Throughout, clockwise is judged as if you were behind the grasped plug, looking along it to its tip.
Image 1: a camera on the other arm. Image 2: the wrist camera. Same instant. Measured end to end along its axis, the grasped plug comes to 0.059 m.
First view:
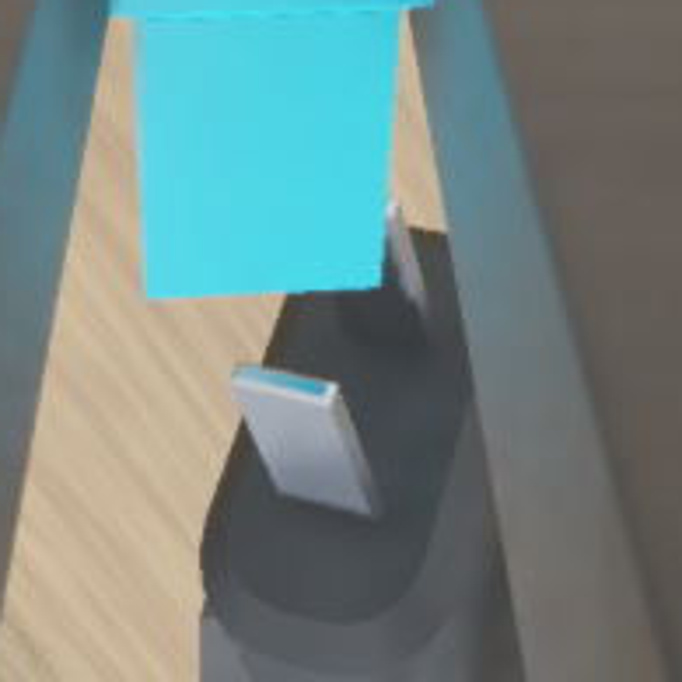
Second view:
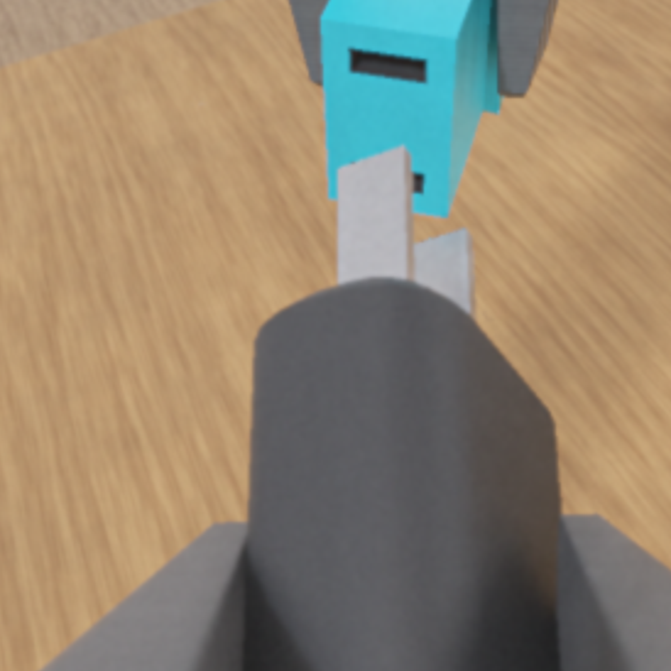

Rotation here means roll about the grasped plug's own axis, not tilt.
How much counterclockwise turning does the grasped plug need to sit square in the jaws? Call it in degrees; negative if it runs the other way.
-26
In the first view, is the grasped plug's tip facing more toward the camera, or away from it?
toward
